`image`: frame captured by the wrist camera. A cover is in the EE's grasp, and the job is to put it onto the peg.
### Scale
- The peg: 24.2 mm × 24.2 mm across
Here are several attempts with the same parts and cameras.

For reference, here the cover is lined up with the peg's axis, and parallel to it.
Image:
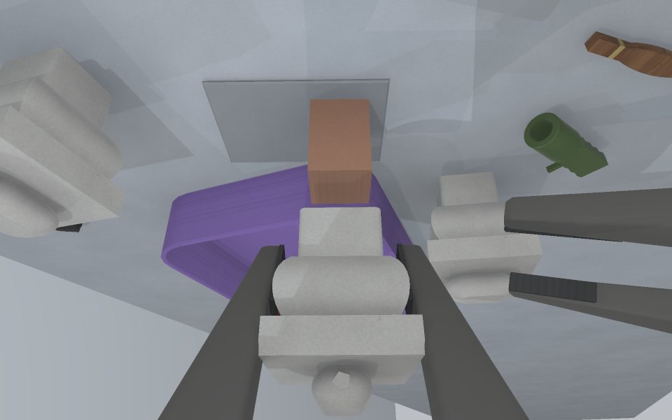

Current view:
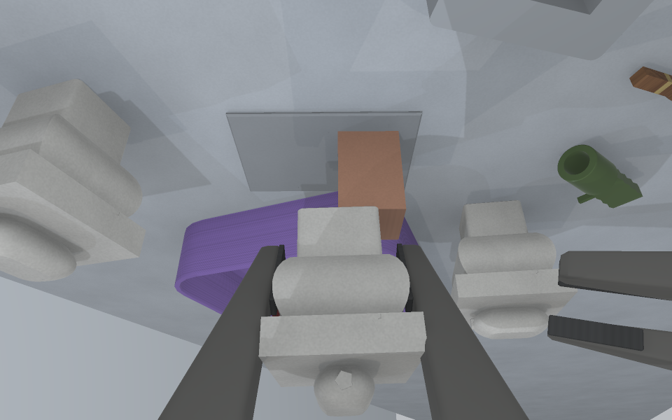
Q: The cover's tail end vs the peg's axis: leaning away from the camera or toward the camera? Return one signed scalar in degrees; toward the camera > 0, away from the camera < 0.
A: 0
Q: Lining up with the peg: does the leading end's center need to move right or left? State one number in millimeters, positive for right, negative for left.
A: 12.1
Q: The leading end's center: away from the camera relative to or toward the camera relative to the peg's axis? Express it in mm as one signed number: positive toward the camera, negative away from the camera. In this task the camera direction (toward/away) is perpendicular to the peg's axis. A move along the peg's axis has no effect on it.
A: 1.0
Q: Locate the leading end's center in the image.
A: [338, 226]
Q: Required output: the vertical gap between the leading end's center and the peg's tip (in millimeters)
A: 0.5 mm

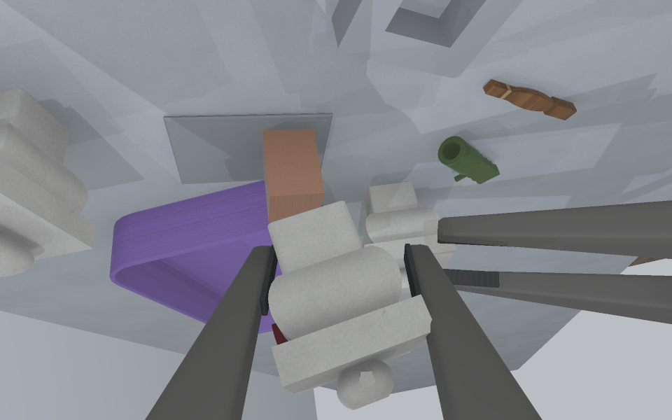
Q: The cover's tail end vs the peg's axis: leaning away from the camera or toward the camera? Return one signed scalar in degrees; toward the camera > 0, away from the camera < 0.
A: -3
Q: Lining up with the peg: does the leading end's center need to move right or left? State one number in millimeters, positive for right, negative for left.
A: -4.2
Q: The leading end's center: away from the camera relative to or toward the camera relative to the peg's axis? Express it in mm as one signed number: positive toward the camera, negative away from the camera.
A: 29.6
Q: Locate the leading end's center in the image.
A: [308, 226]
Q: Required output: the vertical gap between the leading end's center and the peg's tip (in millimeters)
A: 24.8 mm

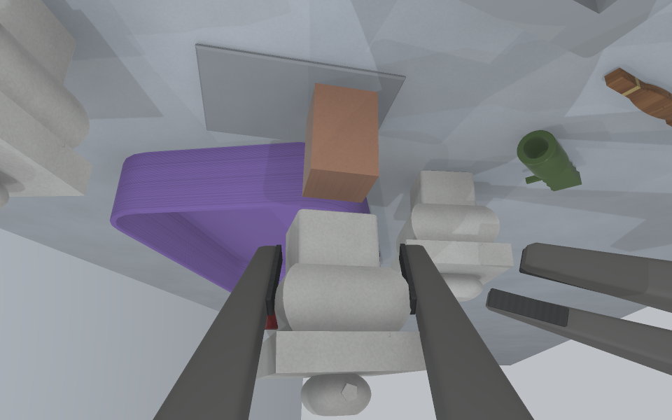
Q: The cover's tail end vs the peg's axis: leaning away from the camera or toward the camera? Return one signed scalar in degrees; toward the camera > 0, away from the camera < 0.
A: 0
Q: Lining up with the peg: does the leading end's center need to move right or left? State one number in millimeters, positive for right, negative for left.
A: 3.1
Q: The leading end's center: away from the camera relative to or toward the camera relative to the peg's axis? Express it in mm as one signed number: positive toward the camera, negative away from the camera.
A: -6.8
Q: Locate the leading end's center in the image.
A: [329, 225]
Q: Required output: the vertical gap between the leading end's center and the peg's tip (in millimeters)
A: 12.7 mm

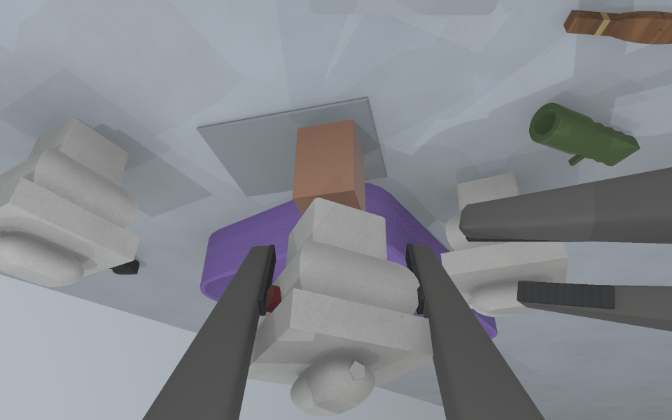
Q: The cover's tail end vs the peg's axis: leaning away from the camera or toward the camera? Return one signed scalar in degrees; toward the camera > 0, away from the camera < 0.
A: 4
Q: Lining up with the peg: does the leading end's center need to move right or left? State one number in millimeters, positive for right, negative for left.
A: -2.1
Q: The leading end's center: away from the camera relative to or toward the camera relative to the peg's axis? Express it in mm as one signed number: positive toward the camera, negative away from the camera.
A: 4.0
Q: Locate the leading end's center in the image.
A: [335, 227]
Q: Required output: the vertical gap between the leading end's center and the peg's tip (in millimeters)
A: 9.7 mm

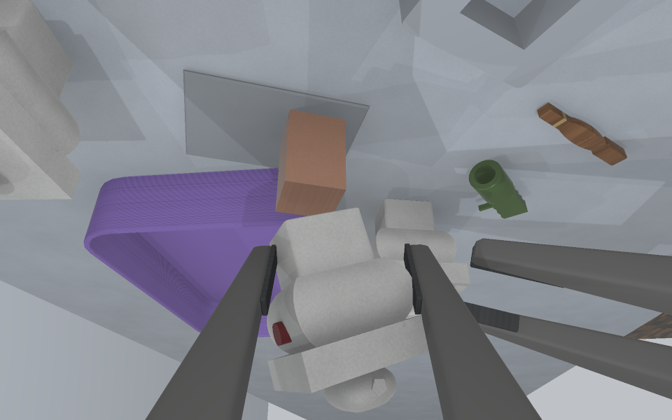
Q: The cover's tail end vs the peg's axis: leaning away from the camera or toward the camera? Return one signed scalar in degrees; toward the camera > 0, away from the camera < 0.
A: -13
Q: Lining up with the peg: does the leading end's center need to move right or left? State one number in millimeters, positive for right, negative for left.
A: -1.5
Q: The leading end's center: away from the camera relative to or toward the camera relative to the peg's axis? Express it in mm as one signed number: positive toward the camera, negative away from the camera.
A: 8.5
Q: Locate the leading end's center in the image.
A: [312, 225]
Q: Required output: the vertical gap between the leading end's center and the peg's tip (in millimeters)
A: 15.9 mm

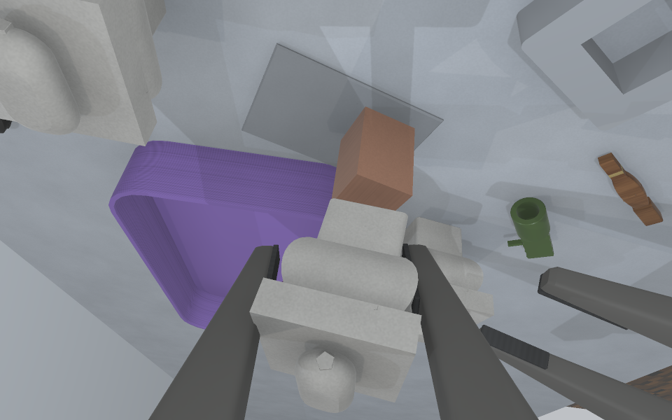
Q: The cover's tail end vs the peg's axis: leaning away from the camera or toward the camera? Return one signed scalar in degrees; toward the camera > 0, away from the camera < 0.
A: 3
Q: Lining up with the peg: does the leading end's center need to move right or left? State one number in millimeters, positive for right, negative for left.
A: 0.3
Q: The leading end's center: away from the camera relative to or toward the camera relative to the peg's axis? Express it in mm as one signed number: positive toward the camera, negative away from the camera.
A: 1.9
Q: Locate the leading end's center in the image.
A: [366, 227]
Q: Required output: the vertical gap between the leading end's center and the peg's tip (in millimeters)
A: 14.1 mm

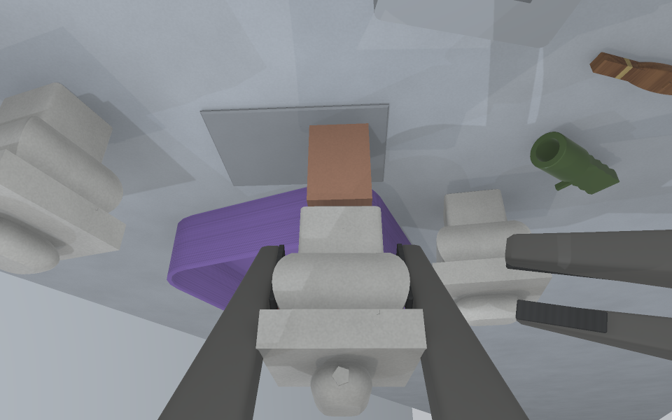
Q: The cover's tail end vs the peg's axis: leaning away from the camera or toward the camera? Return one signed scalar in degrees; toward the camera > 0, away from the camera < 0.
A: 3
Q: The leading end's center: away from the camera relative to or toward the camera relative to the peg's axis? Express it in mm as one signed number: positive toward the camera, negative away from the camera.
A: 2.7
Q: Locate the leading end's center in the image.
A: [340, 226]
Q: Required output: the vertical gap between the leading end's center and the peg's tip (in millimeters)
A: 6.3 mm
